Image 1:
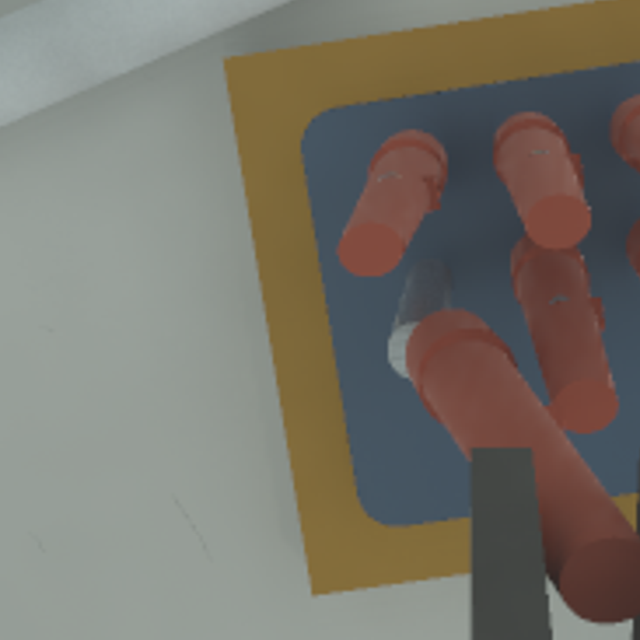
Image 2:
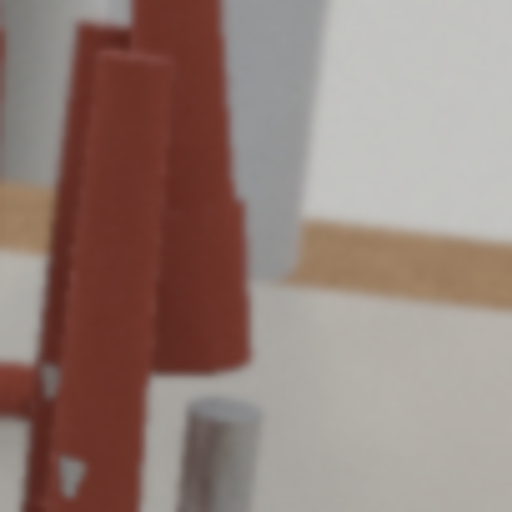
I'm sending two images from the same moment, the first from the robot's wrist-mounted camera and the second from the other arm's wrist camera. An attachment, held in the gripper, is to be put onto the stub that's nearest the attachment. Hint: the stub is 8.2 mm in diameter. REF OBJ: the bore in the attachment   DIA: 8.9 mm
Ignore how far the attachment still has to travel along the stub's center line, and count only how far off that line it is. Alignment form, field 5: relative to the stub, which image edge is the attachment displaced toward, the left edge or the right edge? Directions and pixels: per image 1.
Right edge
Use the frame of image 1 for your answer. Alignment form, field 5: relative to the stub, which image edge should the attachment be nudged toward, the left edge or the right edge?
Left edge
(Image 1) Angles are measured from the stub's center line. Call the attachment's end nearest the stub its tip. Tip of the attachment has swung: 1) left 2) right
1
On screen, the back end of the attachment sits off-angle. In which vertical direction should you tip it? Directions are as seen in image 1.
Down
